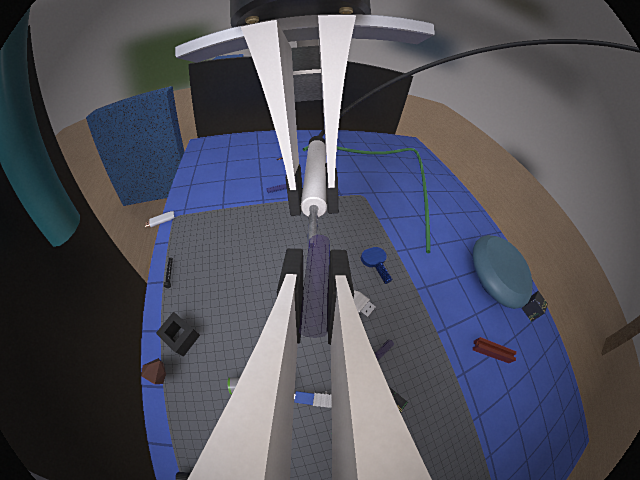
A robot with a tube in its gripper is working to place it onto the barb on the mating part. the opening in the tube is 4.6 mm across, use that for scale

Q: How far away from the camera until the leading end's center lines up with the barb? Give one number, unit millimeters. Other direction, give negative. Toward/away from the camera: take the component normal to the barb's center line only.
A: 6
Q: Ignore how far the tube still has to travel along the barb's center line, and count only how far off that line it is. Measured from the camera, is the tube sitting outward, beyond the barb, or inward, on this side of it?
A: Inward
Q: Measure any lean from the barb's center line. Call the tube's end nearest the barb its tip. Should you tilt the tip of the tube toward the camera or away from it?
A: toward
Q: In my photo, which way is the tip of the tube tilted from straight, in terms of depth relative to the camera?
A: Away from the camera
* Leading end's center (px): x=319, y=241
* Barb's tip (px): x=311, y=245
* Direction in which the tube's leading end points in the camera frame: [0.05, -0.69, 0.72]
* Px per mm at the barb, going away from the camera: 1.8
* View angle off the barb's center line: 48 degrees
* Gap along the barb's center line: 4 mm
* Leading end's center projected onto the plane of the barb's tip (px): x=319, y=234
